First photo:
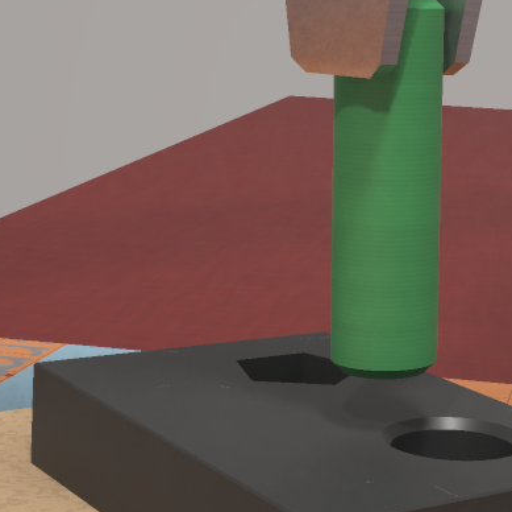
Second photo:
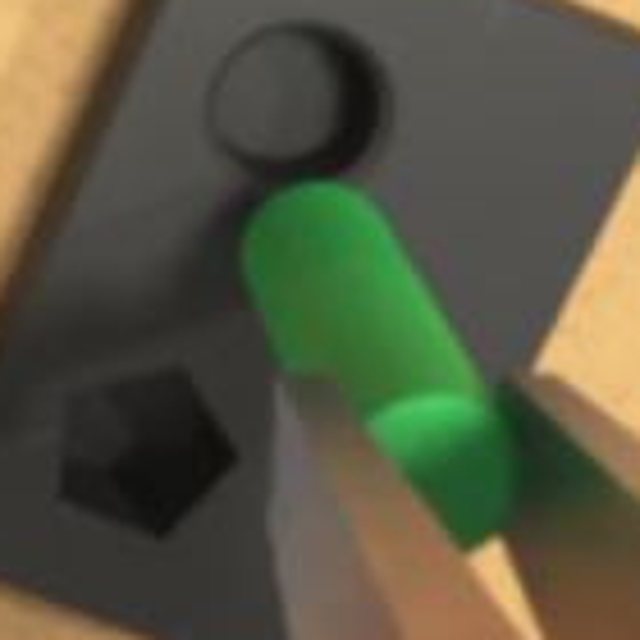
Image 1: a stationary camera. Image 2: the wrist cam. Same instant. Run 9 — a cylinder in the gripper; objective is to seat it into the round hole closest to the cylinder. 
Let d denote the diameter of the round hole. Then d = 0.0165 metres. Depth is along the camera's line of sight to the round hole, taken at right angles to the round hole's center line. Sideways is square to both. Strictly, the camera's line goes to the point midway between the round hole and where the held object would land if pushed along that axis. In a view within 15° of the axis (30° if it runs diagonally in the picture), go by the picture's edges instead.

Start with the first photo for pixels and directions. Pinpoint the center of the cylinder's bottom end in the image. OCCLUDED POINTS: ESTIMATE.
(383, 368)
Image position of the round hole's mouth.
(454, 437)
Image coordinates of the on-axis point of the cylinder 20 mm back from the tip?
(386, 219)
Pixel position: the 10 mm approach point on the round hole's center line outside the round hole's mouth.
(458, 362)
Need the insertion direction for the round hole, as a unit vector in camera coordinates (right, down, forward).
[-0.06, 0.99, 0.11]
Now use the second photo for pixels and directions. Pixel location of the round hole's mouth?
(299, 114)
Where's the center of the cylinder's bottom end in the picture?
(312, 246)
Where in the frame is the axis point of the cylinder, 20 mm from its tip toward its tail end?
(355, 331)
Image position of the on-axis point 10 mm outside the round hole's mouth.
(318, 144)
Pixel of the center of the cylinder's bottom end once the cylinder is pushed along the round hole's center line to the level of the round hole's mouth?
(299, 222)
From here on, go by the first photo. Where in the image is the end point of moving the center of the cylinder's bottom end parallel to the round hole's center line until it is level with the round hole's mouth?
(380, 422)
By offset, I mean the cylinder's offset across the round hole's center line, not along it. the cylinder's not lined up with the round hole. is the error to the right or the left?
to the left
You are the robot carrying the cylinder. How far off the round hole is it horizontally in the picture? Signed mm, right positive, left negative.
-9.8 mm
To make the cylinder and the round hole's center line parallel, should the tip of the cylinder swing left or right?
left
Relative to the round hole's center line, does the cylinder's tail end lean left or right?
left
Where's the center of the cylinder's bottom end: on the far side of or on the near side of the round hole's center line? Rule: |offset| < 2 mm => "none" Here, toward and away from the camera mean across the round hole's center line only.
far side
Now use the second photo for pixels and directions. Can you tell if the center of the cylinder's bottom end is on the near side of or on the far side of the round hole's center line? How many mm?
9.9 mm to the far side
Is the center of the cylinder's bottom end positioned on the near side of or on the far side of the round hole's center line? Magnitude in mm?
9.9 mm to the far side
